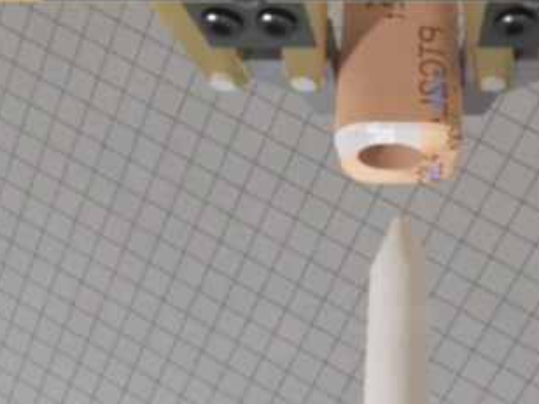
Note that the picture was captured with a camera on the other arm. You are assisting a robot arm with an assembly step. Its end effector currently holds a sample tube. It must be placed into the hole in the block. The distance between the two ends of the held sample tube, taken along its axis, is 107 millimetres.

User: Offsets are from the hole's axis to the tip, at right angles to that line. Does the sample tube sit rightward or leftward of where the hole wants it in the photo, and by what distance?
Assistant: Rightward, 2 mm

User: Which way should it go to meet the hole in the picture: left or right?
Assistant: Left

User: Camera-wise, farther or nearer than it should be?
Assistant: Farther

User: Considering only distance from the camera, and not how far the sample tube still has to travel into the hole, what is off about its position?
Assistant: It is too far from the camera

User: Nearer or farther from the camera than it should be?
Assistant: farther
